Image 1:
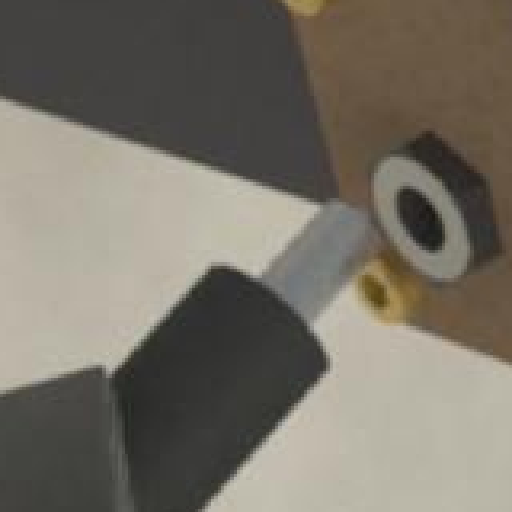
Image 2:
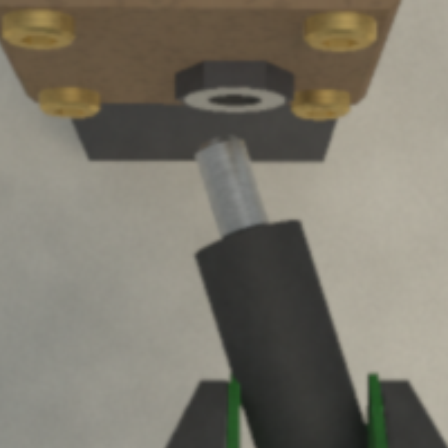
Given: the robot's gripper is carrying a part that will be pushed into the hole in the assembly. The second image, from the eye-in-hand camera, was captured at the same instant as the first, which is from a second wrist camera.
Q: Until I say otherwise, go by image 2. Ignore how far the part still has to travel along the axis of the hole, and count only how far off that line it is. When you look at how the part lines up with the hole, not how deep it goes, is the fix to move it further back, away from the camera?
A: No
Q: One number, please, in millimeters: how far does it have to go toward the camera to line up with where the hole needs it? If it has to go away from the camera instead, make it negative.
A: +1.6 mm
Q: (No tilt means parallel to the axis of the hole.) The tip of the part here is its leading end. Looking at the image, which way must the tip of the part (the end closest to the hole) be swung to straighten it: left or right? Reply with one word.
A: right
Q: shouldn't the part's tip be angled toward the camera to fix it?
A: yes
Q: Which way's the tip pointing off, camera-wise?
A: Away from the camera.
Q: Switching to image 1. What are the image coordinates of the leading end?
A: (360, 218)
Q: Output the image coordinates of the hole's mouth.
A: (420, 219)
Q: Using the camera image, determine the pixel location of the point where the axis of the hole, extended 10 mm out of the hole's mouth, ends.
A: (321, 278)
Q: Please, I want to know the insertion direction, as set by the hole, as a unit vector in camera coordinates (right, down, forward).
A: [0.80, -0.48, 0.35]
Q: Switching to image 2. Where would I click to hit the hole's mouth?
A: (234, 100)
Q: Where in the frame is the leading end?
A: (217, 141)
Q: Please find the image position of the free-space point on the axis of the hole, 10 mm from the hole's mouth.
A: (234, 193)
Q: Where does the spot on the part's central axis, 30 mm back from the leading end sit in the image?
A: (301, 408)
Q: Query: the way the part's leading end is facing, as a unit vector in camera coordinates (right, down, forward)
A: [-0.30, -0.95, 0.09]
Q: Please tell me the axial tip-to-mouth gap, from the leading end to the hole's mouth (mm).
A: 4.2 mm
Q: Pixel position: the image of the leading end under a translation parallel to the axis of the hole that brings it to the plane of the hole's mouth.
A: (217, 103)
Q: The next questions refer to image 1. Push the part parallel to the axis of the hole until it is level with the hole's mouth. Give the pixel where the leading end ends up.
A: (401, 193)
